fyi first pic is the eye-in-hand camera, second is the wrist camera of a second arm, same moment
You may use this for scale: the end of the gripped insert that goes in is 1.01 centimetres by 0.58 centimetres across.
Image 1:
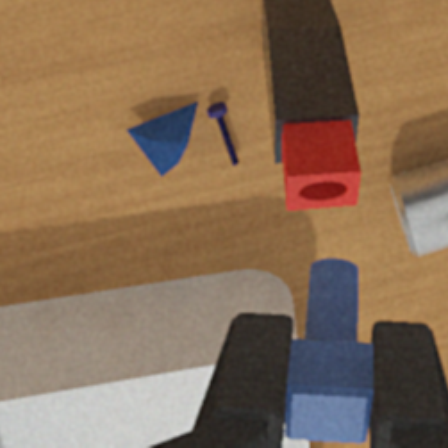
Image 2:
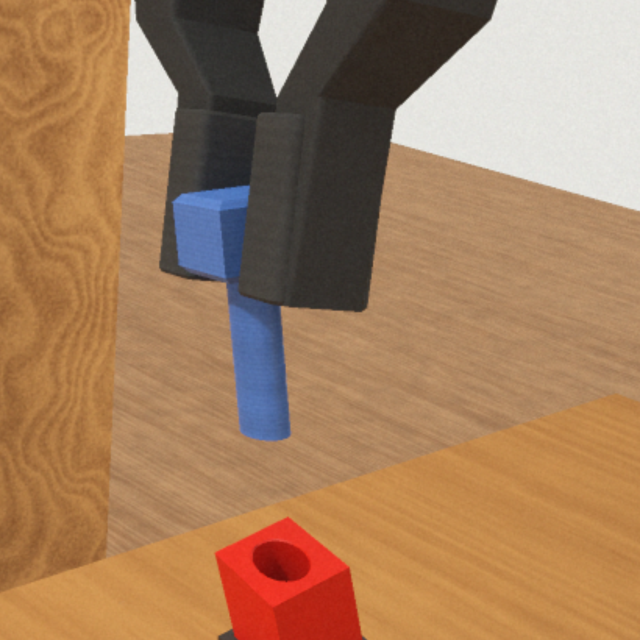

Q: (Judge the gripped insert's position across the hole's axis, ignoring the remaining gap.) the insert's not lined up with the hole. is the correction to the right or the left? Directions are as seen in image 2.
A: to the left

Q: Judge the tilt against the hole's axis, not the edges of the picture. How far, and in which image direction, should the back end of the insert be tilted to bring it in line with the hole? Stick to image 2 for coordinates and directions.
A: 6° to the left

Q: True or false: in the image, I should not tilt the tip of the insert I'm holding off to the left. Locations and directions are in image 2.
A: True

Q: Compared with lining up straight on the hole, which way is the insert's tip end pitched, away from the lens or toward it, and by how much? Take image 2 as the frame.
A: Toward the lens, 14°

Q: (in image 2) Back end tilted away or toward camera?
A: away

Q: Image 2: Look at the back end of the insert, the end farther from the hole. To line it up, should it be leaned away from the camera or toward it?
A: Toward it

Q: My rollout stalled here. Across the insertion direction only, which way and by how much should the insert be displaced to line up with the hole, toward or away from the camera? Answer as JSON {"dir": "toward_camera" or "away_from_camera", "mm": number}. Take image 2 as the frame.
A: {"dir": "toward_camera", "mm": 0.9}
